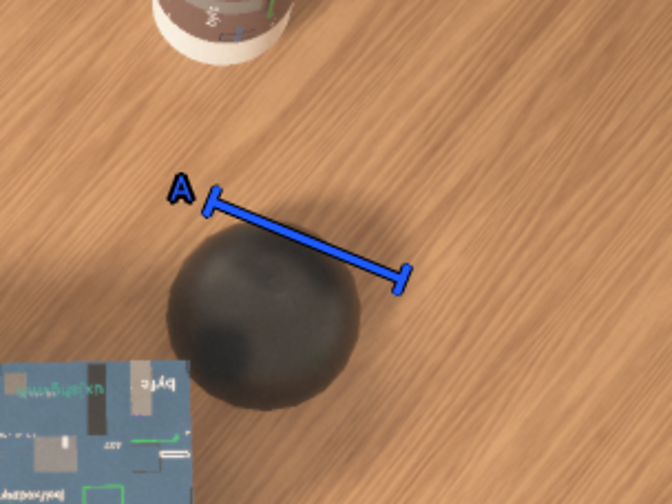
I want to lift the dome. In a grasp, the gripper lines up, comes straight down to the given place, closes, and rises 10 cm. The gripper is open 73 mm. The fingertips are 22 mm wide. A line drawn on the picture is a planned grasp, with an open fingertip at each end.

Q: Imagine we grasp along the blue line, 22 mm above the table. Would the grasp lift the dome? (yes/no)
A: no
